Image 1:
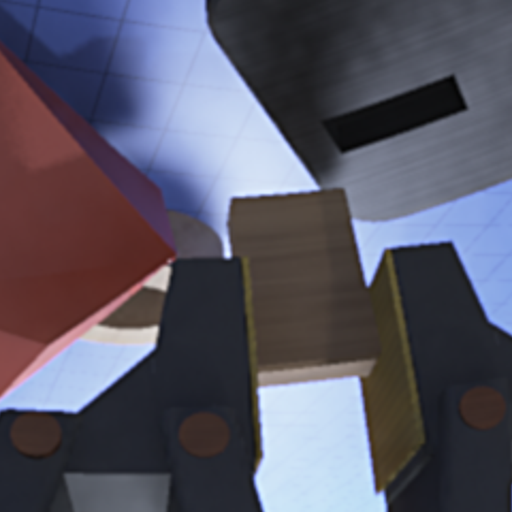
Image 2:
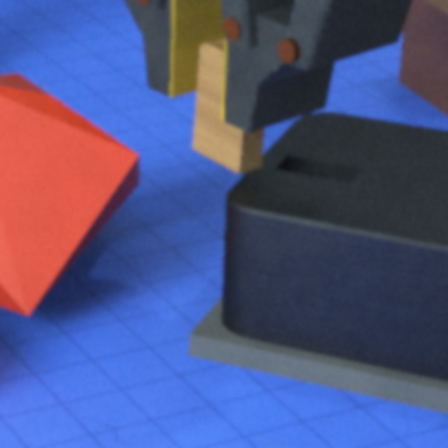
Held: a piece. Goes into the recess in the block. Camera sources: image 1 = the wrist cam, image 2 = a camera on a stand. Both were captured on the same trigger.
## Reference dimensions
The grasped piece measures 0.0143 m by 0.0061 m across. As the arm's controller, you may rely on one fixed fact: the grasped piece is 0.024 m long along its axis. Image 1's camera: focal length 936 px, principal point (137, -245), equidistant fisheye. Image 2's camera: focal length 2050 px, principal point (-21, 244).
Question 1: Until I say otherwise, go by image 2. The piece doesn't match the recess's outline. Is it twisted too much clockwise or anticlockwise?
clockwise

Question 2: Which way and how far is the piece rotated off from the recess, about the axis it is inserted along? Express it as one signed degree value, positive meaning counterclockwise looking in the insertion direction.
-27°

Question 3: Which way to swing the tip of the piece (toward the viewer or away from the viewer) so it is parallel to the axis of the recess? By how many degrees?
Toward, 1°

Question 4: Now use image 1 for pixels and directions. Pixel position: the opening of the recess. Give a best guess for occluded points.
(396, 116)

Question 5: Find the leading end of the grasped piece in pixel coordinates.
(284, 203)

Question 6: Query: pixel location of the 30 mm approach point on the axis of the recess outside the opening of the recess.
(448, 347)

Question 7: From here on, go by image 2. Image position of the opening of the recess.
(318, 168)

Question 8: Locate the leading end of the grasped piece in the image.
(226, 160)

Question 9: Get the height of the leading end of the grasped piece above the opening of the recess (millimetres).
1.9 mm

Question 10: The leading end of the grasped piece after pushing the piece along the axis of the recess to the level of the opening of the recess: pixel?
(226, 168)

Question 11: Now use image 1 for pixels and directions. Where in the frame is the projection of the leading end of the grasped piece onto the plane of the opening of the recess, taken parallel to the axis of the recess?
(282, 190)
